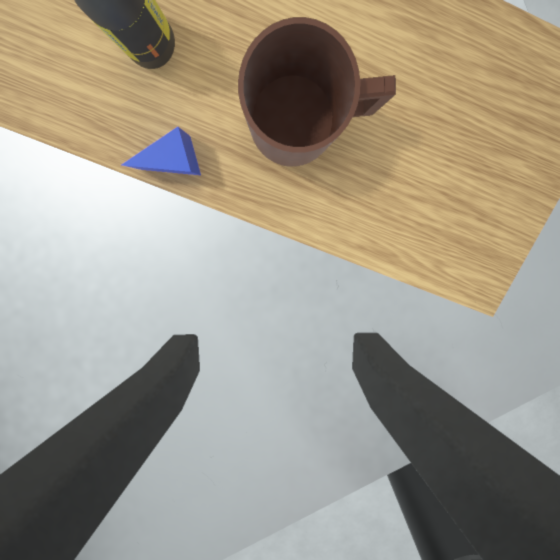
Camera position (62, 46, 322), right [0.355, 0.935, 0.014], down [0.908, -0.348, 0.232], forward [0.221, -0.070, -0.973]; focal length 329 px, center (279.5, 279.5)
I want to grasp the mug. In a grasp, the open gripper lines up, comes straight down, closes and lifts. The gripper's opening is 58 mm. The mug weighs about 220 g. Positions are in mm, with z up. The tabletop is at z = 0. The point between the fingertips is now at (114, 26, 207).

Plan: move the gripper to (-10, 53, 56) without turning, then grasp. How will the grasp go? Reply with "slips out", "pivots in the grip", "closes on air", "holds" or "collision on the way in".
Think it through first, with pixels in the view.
Open fingertips: (208, 103) and (288, 103)
Their height above the table: 56 mm
Way in: clear.
The fingers overlap it by 33 mm from their tips.
Width at the pads: 4 mm
Once gripped, the pads press on it head-on.
Weight: about 220 g
Center of mass: (302, 108), 43 mm horizontally from the middle of where it's gripped
The pads can hold that.
Answer: holds
